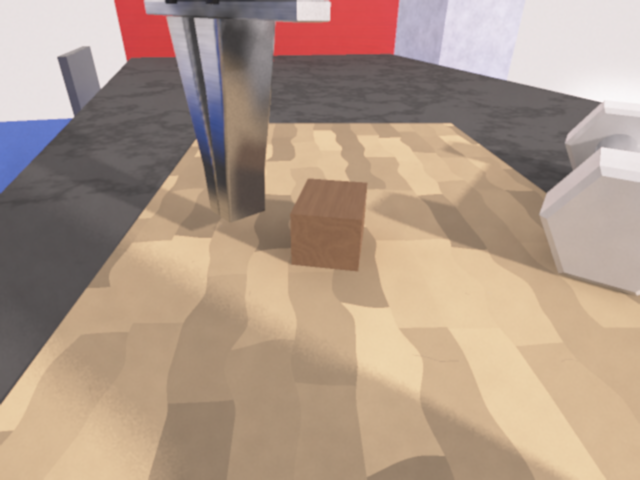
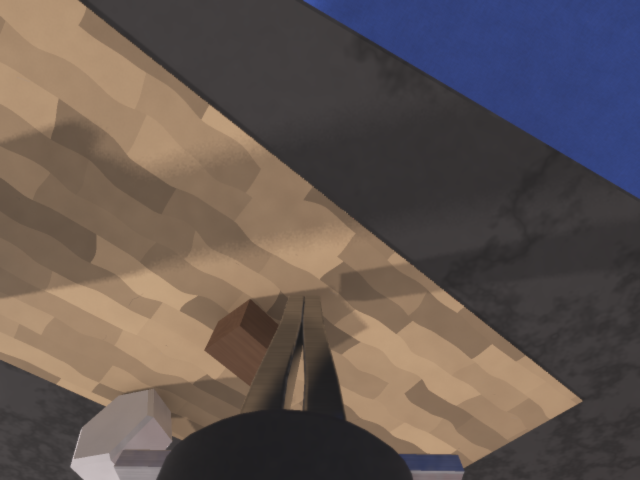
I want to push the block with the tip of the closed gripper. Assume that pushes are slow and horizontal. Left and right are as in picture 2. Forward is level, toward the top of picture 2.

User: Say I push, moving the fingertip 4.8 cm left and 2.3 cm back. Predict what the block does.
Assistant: It slides, and turns counterclockwise by about 50° (seen from above).
